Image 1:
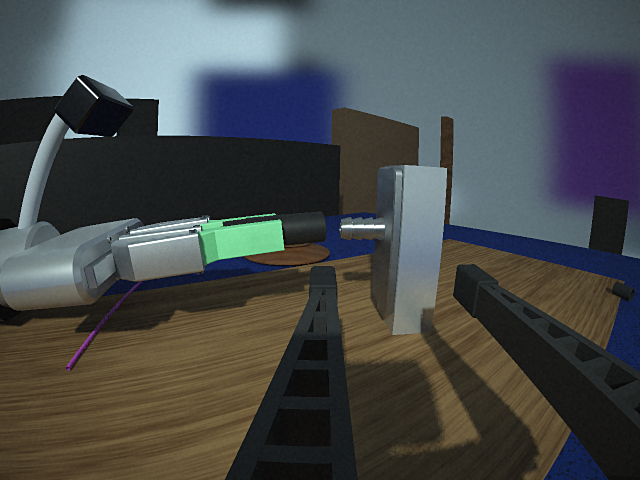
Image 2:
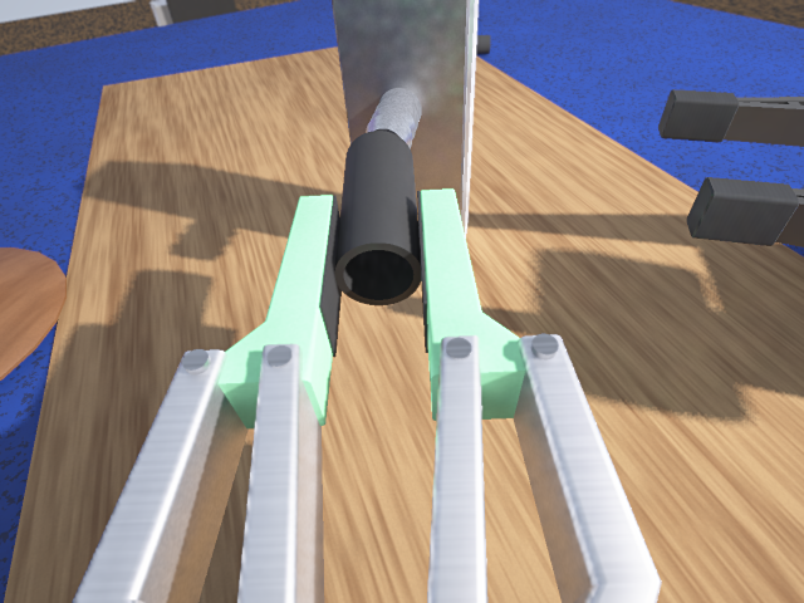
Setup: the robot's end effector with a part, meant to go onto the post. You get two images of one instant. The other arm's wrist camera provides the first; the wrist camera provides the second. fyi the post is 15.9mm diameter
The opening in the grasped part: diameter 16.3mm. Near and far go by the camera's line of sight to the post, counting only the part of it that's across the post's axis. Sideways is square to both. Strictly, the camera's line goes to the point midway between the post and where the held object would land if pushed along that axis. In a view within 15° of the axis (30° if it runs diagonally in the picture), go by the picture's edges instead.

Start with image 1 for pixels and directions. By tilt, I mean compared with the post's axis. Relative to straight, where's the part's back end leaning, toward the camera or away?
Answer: It's leaning toward the camera.
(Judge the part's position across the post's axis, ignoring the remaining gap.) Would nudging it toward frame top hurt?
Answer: Yes
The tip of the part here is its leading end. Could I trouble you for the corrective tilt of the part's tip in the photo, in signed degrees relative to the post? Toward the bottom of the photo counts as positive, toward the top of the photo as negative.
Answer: +5°
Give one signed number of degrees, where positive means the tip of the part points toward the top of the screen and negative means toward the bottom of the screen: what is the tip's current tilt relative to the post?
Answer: 5
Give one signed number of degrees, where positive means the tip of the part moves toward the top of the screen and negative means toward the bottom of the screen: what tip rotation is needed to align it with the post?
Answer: -5
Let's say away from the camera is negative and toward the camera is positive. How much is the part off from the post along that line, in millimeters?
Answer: +1.0 mm
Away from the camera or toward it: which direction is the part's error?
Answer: Toward the camera.
